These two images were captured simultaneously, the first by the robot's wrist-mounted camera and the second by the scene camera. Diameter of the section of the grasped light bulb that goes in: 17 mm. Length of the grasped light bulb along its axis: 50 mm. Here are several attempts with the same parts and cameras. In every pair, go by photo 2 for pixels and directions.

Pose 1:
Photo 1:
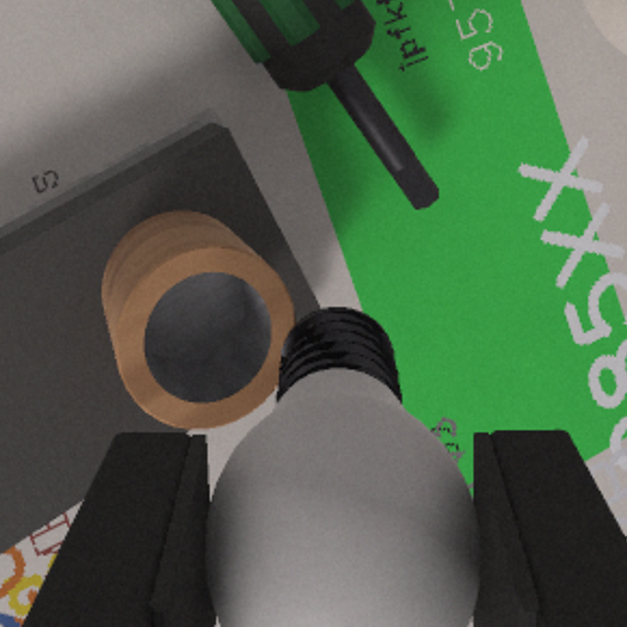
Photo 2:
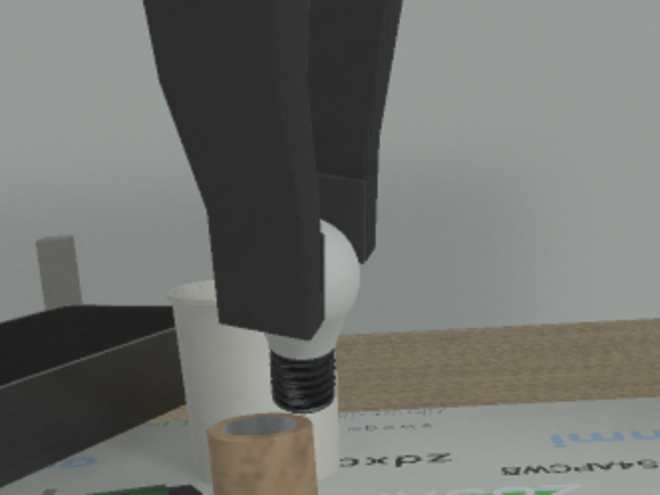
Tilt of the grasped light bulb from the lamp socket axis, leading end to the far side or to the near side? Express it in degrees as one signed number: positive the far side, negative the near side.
21.6
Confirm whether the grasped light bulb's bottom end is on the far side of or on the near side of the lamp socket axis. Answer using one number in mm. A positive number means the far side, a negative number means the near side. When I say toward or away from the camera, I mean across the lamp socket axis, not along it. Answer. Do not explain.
14.7
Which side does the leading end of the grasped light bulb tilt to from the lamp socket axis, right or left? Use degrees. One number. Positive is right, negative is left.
-2.2
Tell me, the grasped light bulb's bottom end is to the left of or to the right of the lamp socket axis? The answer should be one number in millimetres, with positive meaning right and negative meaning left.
11.6
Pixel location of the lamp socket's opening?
[259, 425]
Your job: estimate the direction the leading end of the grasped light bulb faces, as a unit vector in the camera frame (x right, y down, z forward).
[-0.02, 0.79, 0.62]
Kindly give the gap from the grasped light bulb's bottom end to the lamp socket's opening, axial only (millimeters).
3.0

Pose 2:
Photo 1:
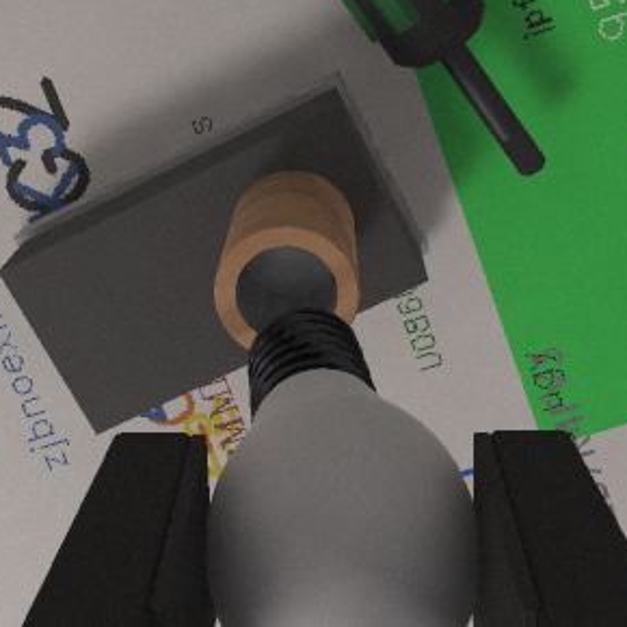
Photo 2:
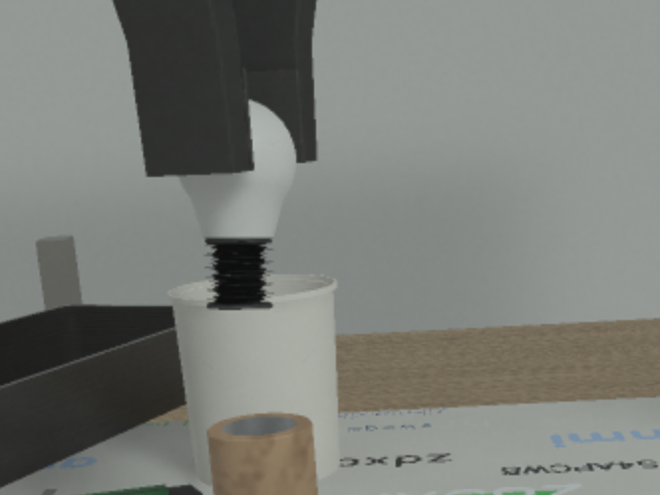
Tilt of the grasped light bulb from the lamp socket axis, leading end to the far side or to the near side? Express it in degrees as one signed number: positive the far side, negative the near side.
-7.0
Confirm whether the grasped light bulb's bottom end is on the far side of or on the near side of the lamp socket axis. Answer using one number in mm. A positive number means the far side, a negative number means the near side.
5.5
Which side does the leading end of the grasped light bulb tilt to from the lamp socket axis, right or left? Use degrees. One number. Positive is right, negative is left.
-3.8
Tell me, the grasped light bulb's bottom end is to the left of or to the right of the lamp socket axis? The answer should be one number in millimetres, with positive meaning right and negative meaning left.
-2.1
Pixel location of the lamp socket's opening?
[259, 425]
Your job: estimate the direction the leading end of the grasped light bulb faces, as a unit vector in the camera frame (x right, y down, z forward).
[0.01, 0.99, 0.16]
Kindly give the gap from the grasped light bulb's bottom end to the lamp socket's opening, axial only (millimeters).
28.5

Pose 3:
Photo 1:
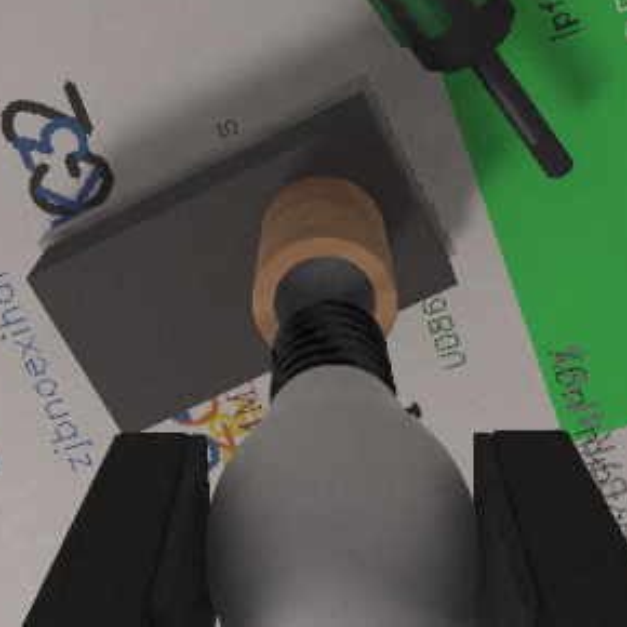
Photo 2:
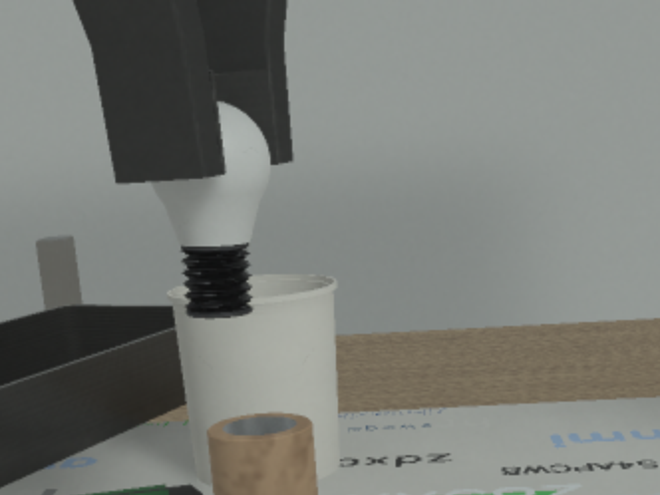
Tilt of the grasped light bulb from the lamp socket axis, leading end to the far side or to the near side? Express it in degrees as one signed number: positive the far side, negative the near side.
-0.2
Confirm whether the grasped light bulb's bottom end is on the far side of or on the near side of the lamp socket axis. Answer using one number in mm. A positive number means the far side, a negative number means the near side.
4.1
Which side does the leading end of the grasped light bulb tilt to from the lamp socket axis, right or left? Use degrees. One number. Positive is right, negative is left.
-1.6
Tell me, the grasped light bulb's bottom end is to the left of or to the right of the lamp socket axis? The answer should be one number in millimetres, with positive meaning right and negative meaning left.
-7.2
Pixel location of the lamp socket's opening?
[259, 425]
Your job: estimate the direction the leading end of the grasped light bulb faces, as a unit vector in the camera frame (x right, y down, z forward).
[0.03, 0.96, 0.28]
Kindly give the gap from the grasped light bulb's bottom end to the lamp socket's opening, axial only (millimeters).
28.0

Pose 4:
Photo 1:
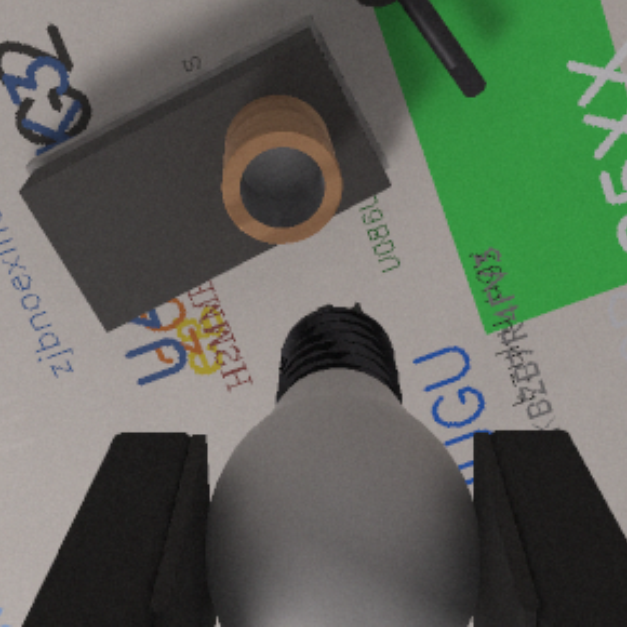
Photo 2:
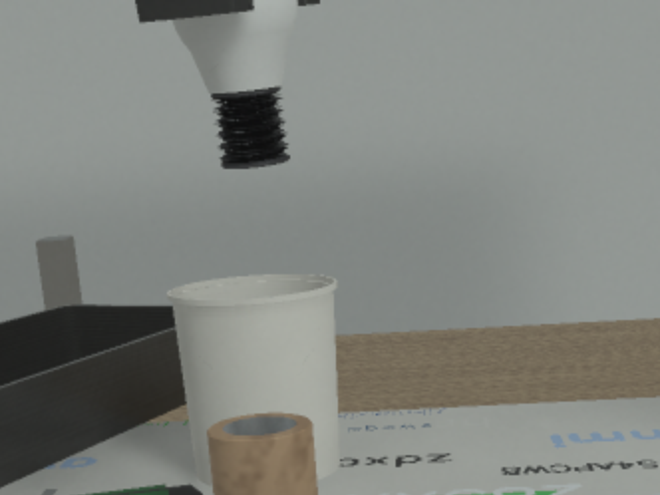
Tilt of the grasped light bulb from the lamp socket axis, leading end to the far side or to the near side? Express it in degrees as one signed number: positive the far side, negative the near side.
4.4
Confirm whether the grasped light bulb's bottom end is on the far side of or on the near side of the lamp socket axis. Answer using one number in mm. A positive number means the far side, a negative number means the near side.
3.7
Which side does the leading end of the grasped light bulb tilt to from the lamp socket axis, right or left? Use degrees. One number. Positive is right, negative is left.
3.1
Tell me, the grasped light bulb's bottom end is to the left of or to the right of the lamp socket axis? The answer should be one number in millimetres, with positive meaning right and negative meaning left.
4.7
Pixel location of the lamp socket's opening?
[259, 425]
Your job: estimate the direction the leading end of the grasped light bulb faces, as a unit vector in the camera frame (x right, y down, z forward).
[0.10, 0.93, 0.36]
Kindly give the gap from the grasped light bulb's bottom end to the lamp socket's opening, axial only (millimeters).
62.7

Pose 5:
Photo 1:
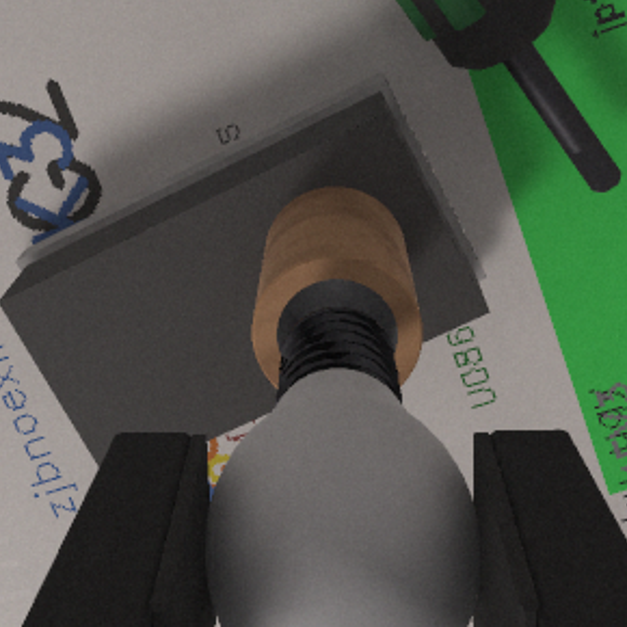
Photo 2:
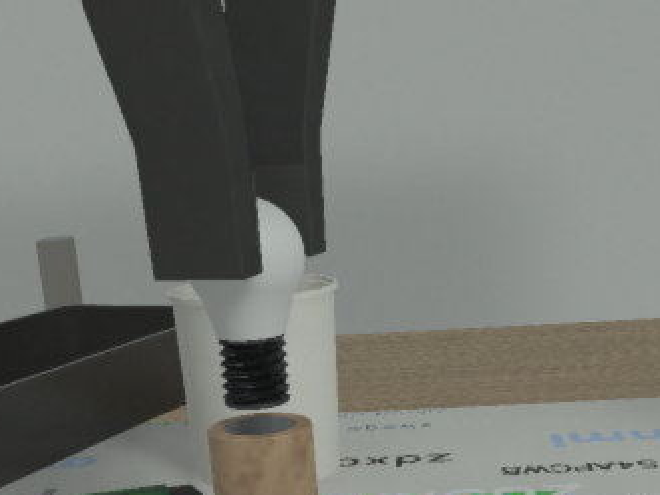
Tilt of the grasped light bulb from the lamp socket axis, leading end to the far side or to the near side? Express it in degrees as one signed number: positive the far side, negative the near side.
0.0
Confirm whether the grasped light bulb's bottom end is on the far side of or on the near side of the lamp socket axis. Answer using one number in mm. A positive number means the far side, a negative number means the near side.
0.0
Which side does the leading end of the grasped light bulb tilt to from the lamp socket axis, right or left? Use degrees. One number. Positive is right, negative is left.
0.0
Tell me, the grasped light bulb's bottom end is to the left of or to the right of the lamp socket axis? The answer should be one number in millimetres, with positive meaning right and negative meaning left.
0.0
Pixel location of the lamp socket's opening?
[259, 425]
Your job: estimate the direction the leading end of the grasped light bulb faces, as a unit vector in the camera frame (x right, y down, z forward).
[0.06, 0.96, 0.29]
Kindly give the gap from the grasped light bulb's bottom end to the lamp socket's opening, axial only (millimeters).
6.1

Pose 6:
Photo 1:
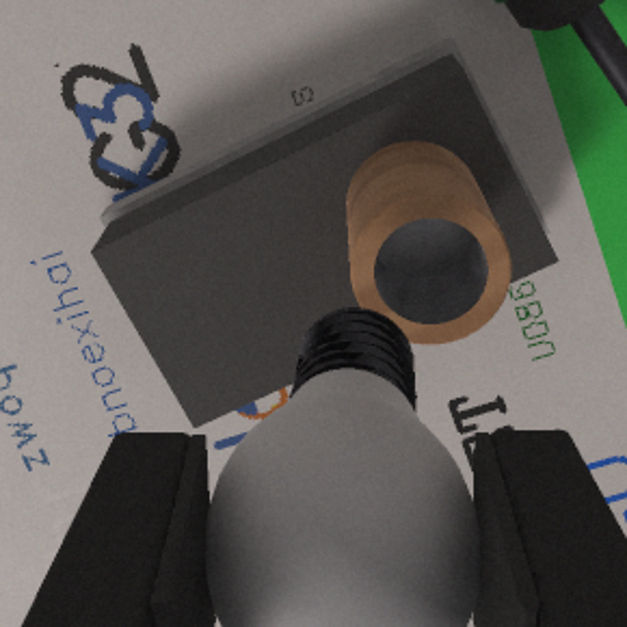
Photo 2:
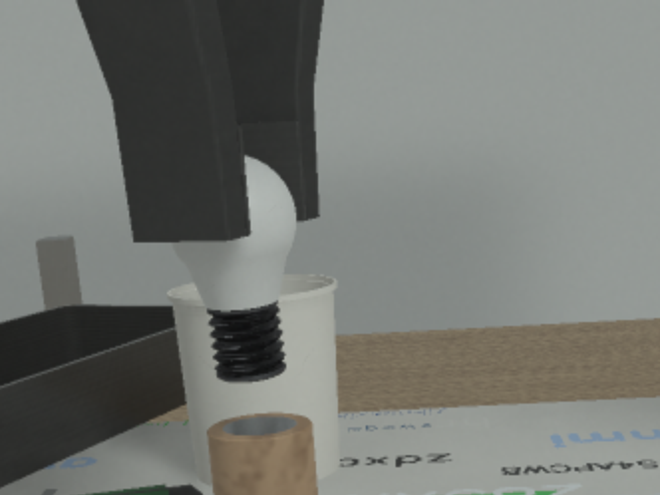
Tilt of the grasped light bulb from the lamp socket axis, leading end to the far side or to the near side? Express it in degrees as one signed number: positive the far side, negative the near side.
4.0
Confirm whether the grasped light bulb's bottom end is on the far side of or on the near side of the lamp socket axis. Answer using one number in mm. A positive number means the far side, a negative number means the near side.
-13.8
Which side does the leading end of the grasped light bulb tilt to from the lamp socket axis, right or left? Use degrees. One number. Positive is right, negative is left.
2.1
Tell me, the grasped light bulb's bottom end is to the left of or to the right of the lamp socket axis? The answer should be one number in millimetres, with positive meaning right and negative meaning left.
-0.8
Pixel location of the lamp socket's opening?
[259, 425]
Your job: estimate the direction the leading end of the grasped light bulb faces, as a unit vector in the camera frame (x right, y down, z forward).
[0.09, 0.93, 0.36]
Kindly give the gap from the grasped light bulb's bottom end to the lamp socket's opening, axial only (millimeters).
16.3
